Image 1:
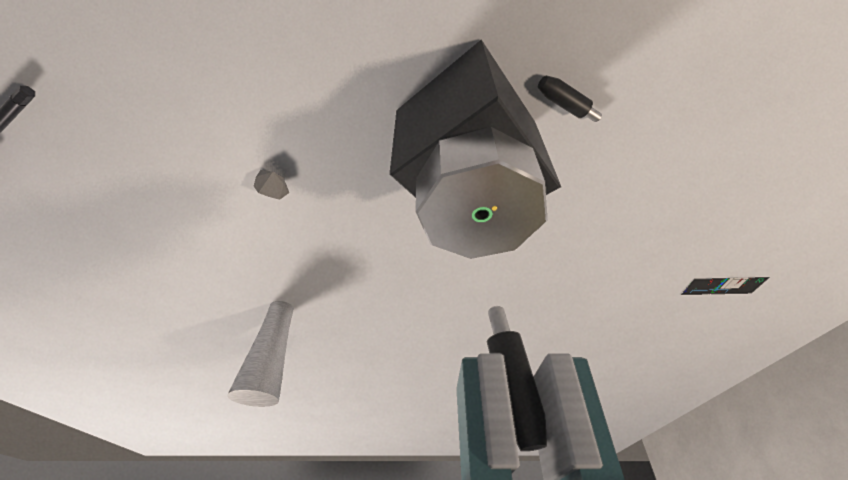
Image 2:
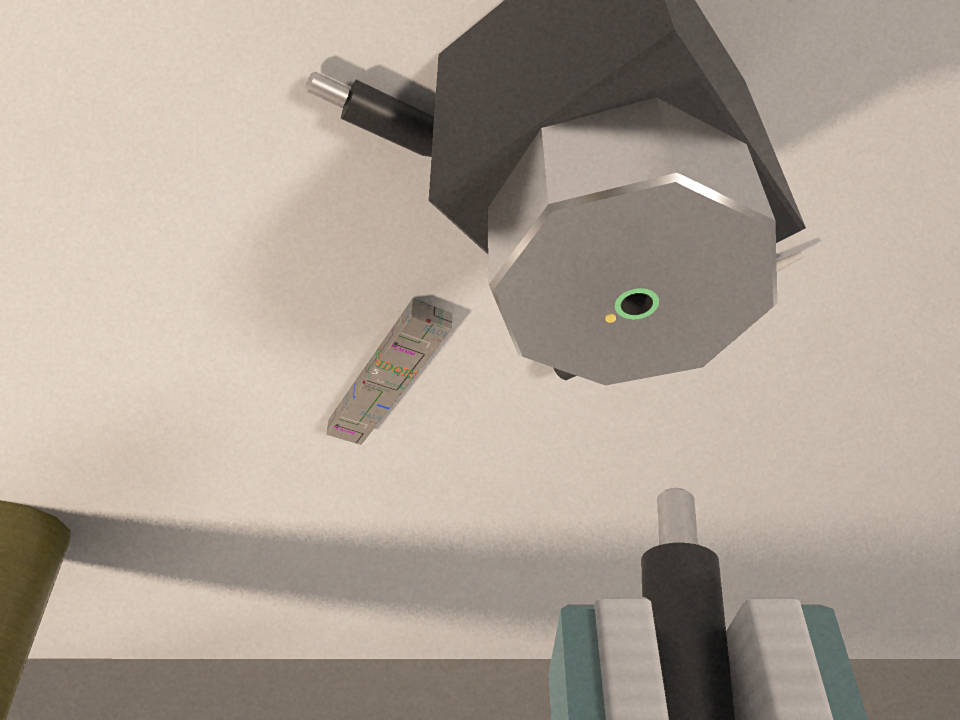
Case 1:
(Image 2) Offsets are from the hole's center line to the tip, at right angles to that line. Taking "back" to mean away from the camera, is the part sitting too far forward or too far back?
too far forward
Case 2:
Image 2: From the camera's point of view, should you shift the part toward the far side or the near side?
The far side
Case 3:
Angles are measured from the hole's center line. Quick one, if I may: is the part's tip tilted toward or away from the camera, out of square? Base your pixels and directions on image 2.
Away
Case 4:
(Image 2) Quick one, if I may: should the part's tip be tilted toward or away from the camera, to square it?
Toward
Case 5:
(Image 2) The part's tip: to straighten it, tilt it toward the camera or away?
Toward, by 3°.
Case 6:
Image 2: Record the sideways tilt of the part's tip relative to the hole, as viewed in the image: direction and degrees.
Right, 6°
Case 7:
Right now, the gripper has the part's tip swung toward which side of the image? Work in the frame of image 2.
Right
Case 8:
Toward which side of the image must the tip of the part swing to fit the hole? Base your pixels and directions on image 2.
Left
